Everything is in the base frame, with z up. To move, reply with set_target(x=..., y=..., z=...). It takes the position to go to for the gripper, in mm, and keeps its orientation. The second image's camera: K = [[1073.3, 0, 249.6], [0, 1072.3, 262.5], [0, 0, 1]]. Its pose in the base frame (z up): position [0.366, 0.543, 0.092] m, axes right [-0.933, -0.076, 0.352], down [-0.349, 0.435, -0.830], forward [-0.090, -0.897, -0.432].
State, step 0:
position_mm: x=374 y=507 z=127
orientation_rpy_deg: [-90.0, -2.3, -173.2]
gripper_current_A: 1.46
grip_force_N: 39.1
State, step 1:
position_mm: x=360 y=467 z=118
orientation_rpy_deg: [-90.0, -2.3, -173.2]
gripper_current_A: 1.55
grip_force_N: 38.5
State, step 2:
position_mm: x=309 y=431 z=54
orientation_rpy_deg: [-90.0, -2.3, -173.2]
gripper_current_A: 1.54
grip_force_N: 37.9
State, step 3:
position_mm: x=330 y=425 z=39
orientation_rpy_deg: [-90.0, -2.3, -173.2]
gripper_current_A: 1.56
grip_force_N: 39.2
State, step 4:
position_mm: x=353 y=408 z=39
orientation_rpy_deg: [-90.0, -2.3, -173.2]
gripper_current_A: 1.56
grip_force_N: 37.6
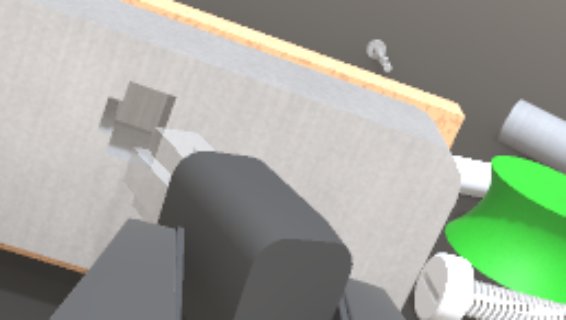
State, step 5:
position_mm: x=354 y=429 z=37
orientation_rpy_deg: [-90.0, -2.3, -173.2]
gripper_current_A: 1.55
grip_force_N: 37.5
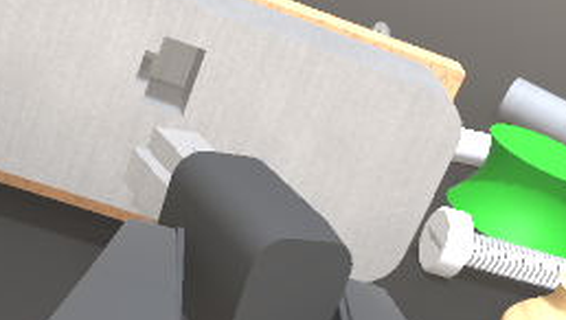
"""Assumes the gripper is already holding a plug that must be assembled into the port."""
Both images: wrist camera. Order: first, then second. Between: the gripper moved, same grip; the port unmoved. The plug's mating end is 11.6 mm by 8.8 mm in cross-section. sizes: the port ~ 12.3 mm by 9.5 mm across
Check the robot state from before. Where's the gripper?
x=354 y=429 z=37
